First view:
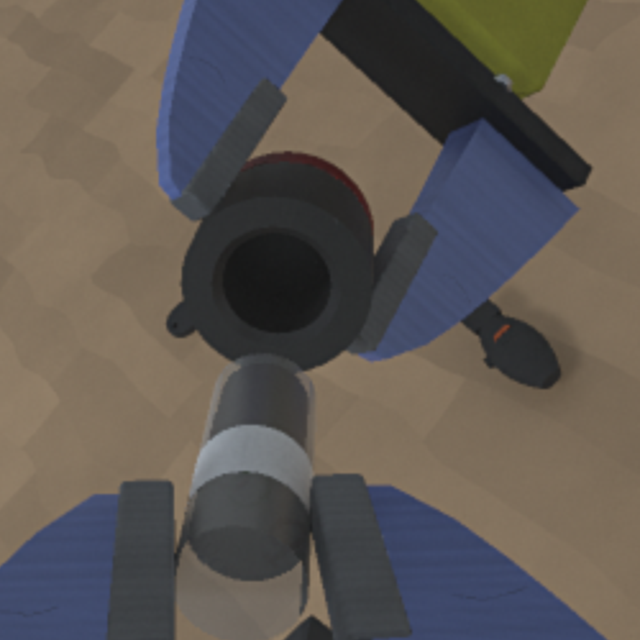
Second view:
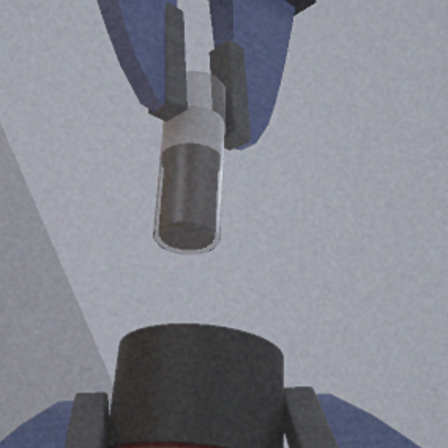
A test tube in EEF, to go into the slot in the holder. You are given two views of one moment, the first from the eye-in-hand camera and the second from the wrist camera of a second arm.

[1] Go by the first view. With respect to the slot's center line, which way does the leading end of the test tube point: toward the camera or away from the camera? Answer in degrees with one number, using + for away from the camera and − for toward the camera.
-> 0.9

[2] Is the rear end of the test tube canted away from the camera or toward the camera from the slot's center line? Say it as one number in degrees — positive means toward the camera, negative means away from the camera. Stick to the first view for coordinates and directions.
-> 0.9

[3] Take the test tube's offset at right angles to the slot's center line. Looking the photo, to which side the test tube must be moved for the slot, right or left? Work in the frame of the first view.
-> Left

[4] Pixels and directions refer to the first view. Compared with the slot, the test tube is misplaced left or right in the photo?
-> Right

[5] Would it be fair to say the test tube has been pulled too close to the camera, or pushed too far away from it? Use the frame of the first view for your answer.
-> pushed

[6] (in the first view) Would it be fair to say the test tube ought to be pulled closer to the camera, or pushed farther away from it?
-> pulled

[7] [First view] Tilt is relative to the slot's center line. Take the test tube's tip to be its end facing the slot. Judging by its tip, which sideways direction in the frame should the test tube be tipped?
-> Right
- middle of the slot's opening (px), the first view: [275, 287]
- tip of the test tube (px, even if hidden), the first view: [265, 397]
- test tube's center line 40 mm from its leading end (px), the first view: [243, 558]
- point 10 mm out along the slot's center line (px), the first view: [270, 311]
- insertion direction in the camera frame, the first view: [0.15, -0.32, 0.94]
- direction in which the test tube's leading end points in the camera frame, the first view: [0.12, -0.31, 0.94]
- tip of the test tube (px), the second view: [186, 241]
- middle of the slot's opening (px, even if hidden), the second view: [200, 354]
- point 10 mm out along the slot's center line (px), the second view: [203, 309]
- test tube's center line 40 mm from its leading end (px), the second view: [194, 105]
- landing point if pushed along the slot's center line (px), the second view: [176, 358]
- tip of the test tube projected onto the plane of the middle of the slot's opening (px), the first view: [281, 320]

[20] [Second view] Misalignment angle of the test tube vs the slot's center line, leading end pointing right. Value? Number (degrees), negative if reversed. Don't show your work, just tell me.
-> 1.2
